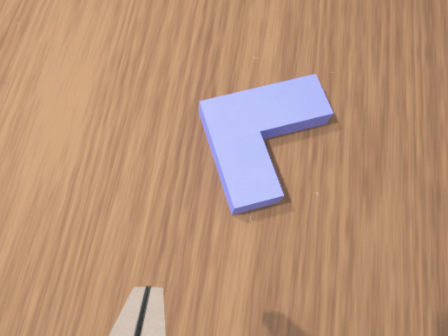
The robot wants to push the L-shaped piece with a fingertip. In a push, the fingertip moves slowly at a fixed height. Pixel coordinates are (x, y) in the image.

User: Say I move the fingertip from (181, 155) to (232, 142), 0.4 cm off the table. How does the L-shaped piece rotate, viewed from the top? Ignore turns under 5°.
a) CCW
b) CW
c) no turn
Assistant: c
